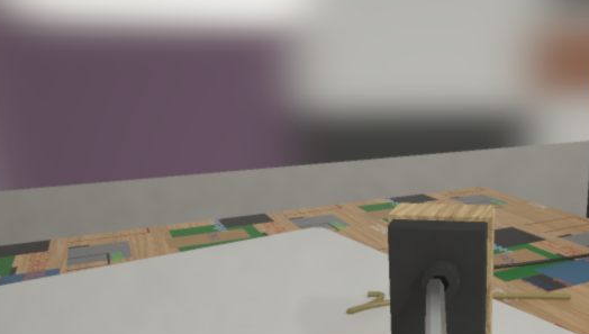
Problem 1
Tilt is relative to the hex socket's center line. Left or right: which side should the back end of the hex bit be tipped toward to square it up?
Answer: Left

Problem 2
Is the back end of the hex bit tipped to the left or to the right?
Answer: right

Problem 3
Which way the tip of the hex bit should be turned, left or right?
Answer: It should be turned to the right.

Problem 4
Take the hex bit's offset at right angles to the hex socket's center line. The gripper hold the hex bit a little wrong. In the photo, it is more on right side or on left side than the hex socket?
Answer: Left side

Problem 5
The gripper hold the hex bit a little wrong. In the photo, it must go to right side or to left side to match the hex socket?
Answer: Right side

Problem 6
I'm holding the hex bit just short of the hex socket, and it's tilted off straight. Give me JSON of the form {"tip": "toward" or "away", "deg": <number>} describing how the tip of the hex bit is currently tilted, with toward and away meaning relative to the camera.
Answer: {"tip": "away", "deg": 3}
